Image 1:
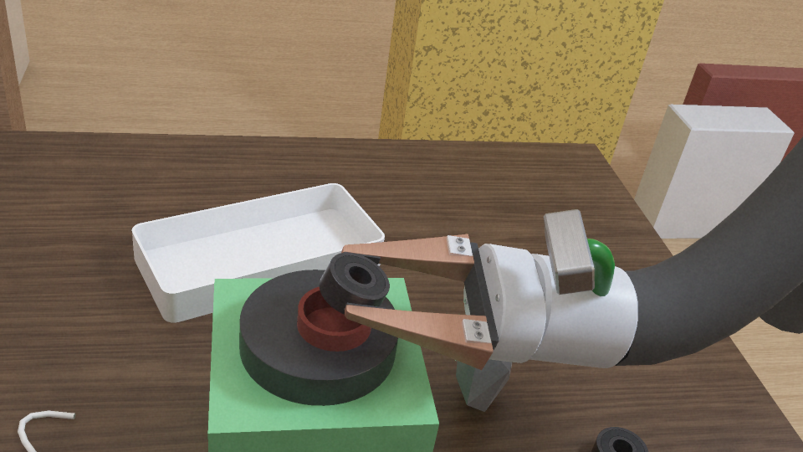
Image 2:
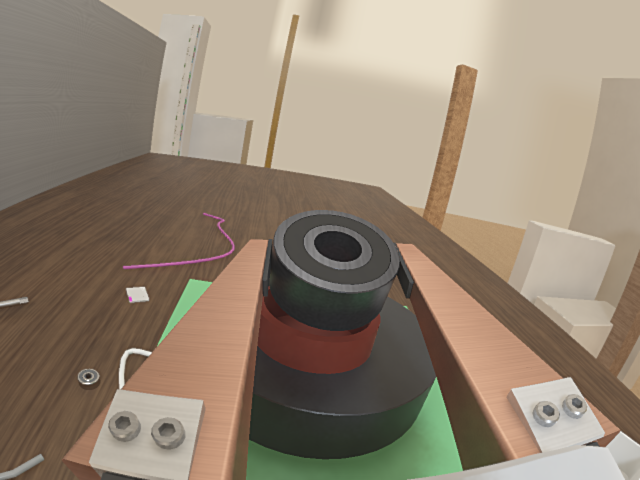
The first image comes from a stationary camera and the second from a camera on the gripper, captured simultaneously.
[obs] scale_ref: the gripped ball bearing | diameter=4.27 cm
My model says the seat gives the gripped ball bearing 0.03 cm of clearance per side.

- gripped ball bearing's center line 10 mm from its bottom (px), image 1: (355, 283)
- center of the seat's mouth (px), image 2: (318, 305)
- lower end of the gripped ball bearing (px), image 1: (349, 294)
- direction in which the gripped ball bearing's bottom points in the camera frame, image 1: [-0.44, 0.73, 0.52]
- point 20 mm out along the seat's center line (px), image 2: (328, 258)
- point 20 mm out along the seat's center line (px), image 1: (338, 286)
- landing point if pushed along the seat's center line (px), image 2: (321, 315)
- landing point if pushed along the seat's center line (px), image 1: (347, 309)
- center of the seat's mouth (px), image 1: (335, 309)
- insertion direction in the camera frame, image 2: [-0.19, 0.93, 0.31]
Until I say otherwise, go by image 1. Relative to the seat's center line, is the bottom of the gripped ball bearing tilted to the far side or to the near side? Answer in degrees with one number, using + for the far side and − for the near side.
-1
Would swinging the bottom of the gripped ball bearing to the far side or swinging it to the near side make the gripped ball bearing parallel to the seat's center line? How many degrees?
far side, 1 degree
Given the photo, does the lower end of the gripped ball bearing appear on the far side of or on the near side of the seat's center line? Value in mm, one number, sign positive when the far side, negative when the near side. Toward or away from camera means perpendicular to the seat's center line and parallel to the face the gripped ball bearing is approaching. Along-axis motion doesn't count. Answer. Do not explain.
2
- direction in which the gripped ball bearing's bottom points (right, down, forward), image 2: [-0.17, 0.78, 0.60]
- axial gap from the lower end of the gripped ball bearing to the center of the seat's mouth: 13 mm
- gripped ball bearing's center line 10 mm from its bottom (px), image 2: (333, 263)
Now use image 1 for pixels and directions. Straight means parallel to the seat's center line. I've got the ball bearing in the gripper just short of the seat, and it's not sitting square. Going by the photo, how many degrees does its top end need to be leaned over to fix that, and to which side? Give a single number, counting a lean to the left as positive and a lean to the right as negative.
19°
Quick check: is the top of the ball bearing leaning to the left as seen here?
No.
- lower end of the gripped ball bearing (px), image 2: (328, 284)
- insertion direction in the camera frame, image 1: [-0.13, 0.80, 0.58]
